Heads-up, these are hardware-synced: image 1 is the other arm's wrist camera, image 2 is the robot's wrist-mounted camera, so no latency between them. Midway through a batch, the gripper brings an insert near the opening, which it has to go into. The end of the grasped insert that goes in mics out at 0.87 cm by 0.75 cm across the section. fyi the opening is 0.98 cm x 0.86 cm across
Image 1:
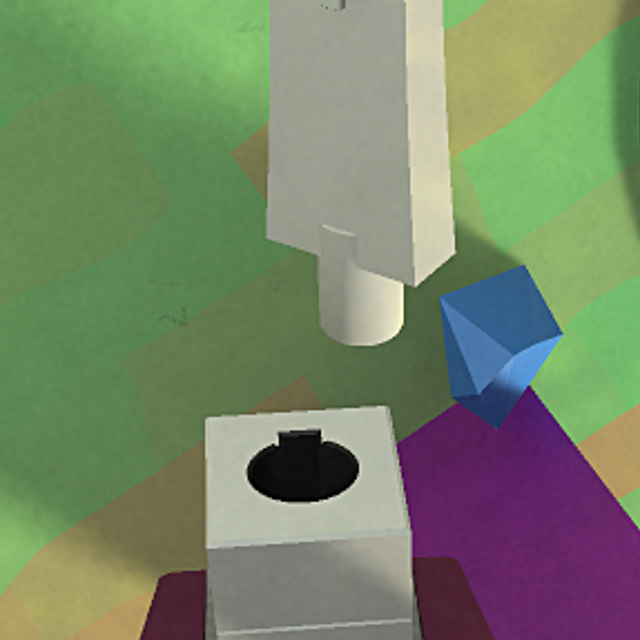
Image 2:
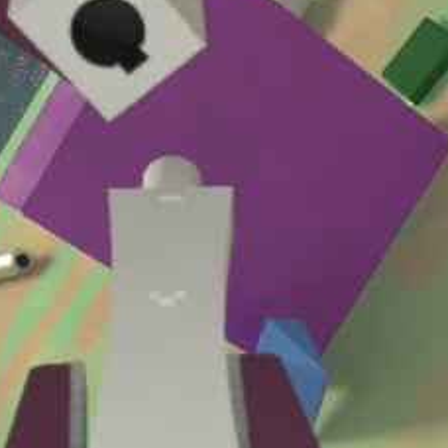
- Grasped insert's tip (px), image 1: (361, 324)
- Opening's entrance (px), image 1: (303, 469)
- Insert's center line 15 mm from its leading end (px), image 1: (358, 167)
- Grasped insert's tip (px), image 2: (172, 181)
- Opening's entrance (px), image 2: (107, 32)
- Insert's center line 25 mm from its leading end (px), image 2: (169, 285)
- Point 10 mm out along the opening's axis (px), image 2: (106, 69)
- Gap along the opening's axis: 2 mm
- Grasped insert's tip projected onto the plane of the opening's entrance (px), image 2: (172, 174)
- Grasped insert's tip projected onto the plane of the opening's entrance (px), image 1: (362, 341)
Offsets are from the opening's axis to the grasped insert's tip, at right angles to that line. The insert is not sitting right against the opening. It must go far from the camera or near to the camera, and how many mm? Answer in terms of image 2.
Near to the camera, by 19 mm.
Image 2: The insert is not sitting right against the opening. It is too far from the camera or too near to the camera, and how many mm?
Too far from the camera, by 19 mm.
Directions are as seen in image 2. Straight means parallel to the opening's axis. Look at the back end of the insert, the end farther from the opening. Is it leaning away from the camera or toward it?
Toward it
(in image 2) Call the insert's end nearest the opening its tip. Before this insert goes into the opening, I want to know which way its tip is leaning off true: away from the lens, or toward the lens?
Away from the lens
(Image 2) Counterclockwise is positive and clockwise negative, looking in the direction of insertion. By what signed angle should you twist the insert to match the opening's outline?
+38.0°
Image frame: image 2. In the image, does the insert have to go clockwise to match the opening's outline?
No.
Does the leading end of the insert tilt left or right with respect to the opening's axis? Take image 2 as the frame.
Right
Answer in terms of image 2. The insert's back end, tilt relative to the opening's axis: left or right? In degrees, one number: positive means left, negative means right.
2.0
